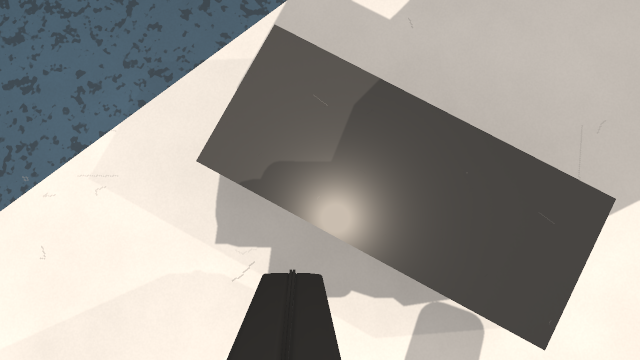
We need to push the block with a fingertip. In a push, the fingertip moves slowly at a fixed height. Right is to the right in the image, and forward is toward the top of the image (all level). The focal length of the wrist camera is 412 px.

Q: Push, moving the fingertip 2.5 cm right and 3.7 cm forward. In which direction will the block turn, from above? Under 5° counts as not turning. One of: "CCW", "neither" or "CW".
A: CW

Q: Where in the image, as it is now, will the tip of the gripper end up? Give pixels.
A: (372, 170)

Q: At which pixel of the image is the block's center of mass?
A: (396, 183)

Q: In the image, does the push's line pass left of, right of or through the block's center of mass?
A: Left of it
